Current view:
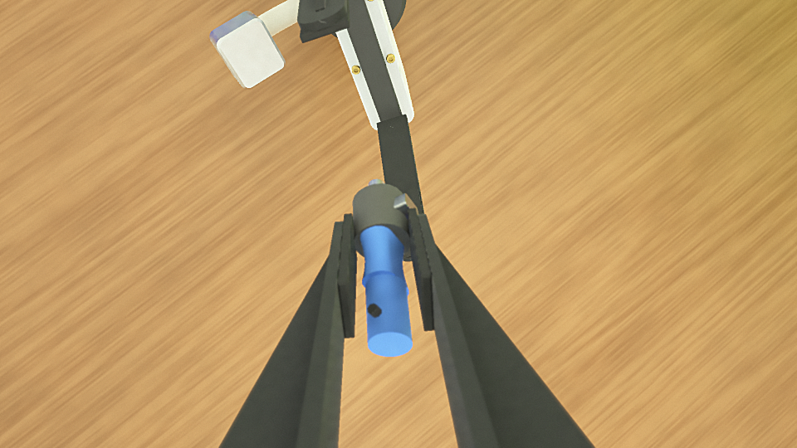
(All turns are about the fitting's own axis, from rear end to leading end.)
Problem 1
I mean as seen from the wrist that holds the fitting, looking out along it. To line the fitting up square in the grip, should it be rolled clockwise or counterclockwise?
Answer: clockwise
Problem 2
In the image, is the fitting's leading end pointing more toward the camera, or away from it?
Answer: away
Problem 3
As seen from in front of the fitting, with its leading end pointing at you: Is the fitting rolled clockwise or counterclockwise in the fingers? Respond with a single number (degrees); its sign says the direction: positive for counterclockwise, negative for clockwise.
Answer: -26
